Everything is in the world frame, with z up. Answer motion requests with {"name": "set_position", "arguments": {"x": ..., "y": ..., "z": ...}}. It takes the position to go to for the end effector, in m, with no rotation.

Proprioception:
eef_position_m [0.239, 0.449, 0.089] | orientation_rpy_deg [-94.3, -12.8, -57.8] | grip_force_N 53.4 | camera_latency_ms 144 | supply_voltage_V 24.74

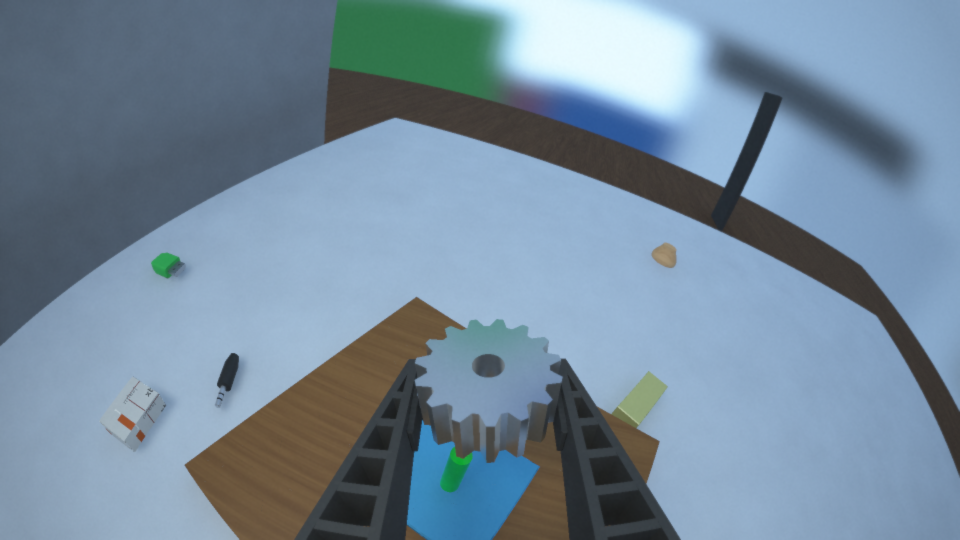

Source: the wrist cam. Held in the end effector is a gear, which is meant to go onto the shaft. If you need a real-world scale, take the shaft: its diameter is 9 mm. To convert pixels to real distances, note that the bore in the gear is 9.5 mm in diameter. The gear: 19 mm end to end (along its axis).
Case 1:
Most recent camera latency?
144 ms

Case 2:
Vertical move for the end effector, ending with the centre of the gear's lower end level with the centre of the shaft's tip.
{"name": "set_position", "arguments": {"x": 0.239, "y": 0.449, "z": 0.053}}

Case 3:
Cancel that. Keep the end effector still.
{"name": "set_position", "arguments": {"x": 0.239, "y": 0.449, "z": 0.089}}
